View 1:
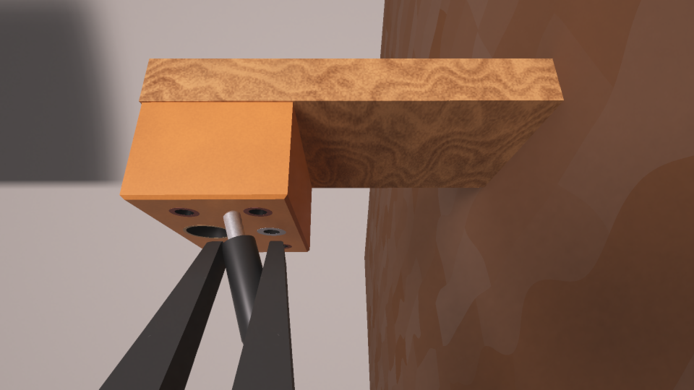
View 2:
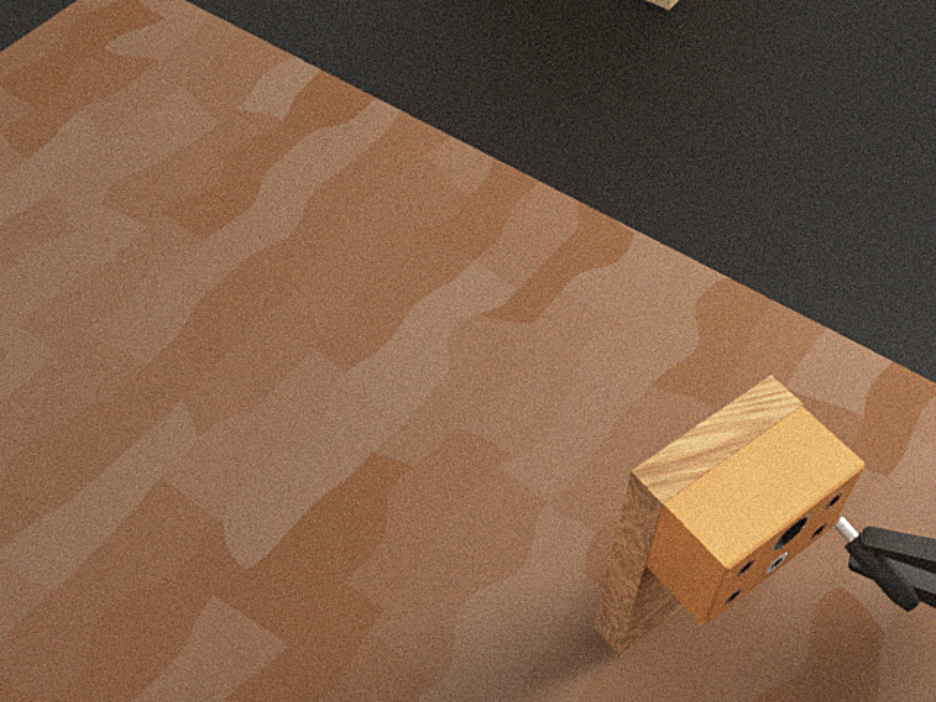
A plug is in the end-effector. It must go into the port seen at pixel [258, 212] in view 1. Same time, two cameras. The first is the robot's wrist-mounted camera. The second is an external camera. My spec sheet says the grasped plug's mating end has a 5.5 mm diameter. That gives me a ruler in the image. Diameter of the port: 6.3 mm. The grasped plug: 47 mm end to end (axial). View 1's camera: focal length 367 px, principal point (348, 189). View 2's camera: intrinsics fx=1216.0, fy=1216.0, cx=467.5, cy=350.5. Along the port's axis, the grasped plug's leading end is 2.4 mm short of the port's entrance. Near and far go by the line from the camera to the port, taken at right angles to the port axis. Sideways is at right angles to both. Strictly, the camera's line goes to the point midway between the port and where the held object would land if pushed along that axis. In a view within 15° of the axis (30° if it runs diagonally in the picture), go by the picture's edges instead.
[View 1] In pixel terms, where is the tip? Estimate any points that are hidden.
(231, 213)
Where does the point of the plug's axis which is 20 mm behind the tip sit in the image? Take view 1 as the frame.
(244, 269)
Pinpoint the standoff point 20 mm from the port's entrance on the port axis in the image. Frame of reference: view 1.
(252, 270)
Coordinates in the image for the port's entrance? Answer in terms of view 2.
(818, 531)
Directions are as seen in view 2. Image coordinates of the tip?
(836, 519)
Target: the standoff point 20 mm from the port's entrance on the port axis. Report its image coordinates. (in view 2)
(853, 565)
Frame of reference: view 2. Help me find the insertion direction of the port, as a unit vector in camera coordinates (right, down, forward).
[-0.60, -0.64, 0.47]
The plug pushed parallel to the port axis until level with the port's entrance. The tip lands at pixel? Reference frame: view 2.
(832, 515)
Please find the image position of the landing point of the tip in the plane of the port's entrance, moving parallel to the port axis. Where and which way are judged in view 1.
(232, 206)
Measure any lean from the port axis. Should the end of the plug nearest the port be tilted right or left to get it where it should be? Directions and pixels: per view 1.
right
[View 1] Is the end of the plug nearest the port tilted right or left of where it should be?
left
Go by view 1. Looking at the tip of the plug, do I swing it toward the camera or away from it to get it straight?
Toward
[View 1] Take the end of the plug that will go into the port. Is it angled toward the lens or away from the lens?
Away from the lens
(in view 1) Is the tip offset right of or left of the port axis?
Left
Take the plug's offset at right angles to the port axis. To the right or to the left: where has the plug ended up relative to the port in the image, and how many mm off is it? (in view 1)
To the left, 8.6 mm
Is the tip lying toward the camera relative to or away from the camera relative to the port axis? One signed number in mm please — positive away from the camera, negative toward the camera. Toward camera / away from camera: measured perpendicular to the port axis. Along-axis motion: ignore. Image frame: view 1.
-3.4
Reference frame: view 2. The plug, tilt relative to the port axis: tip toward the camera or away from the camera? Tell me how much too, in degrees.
Toward, 20°
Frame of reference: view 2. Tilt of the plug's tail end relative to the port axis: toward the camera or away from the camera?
Away
